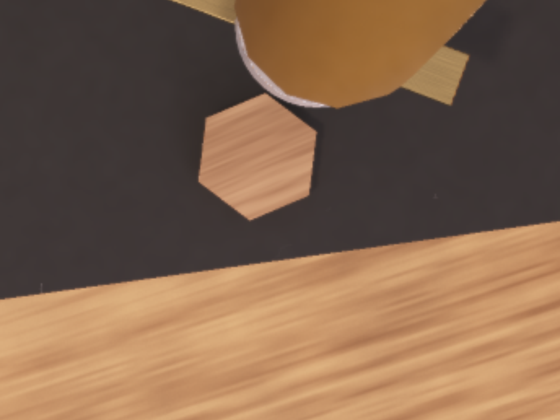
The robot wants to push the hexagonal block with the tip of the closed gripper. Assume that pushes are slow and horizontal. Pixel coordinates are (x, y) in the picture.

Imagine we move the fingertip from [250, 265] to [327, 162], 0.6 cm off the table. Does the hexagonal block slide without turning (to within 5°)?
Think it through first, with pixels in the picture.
In the picture, it goes mostly up.
The center of mass is at [256, 156].
The push's line passes right of the center of mass.
Pushing up, right of the center of mass, turns it counterclockwise.
Answer: No
